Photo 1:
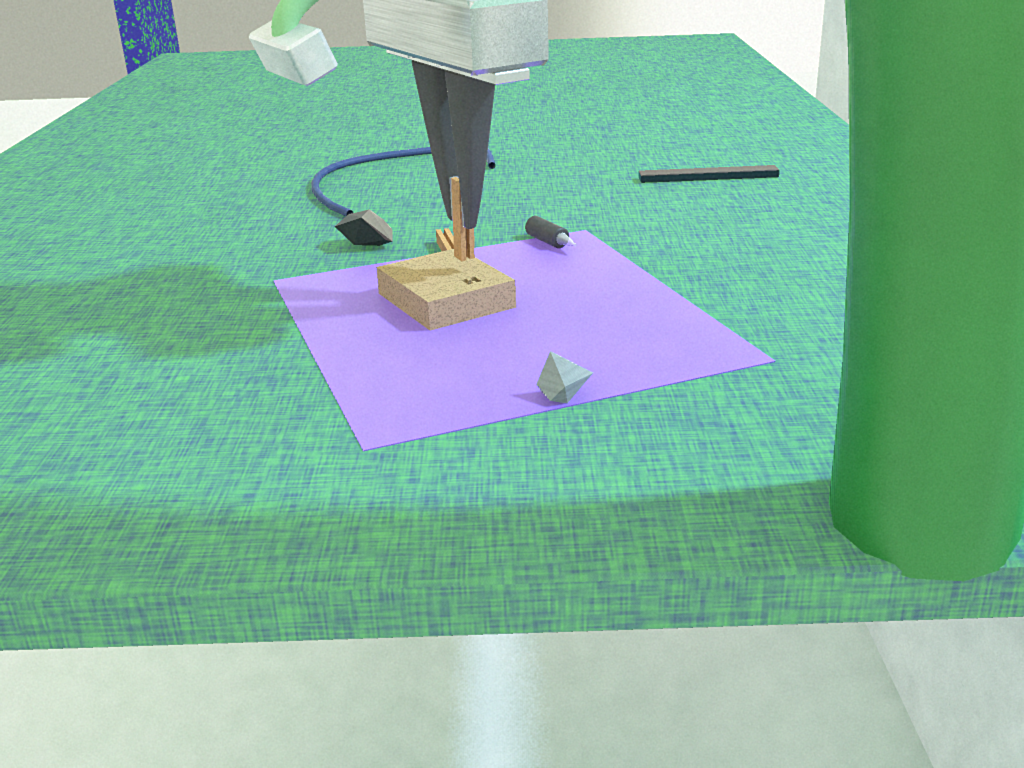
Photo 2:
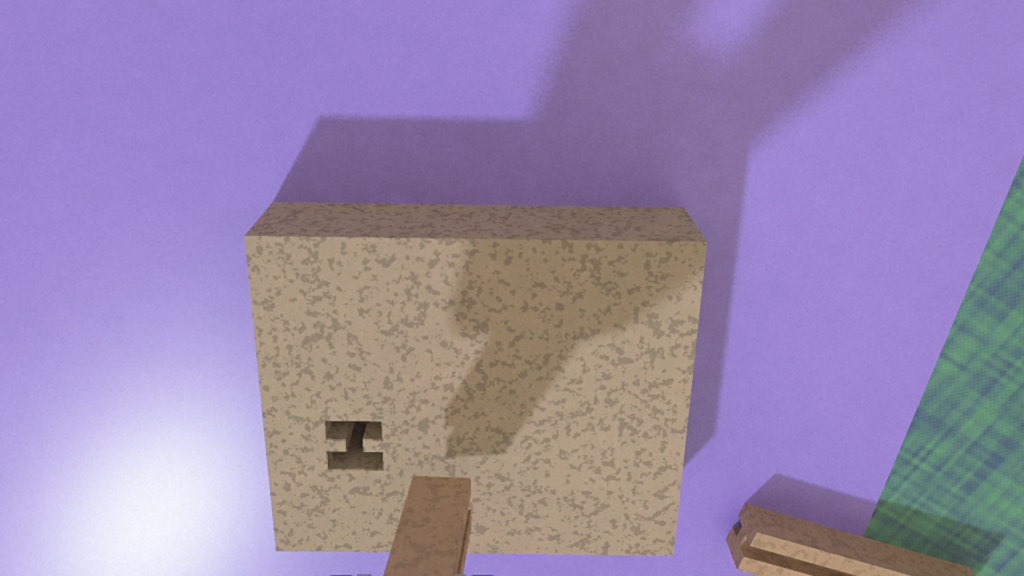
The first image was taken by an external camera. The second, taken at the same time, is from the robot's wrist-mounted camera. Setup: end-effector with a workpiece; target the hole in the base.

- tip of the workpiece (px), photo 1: x=464, y=257
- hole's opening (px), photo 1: x=471, y=280
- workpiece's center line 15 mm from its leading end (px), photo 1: x=463, y=235
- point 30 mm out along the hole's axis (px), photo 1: x=468, y=235
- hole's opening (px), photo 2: x=354, y=445
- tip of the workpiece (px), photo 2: x=442, y=501
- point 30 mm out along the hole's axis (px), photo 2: x=322, y=557
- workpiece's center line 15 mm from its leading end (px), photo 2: x=429, y=558
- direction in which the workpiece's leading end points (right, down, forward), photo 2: [0.07, -0.36, 0.93]
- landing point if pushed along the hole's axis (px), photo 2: x=445, y=469
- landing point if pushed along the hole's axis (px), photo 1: x=465, y=271
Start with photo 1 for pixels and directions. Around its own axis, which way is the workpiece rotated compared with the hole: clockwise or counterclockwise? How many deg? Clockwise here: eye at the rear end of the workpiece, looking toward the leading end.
counterclockwise, 0.8°
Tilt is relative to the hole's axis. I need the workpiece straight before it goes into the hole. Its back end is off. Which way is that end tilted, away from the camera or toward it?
Toward the camera.
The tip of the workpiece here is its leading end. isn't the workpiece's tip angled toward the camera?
no
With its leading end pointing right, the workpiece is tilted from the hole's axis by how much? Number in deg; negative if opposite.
-1.3
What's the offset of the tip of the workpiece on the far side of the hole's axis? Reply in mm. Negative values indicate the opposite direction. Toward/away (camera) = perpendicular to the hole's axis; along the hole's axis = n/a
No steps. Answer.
16.4
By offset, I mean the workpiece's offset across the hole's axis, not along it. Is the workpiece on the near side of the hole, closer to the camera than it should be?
No
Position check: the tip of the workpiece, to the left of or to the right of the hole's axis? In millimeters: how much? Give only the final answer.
left, 3.6 mm
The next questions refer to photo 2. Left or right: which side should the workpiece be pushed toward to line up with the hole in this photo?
left
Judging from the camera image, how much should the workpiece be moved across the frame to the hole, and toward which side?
16.7 mm toward the left
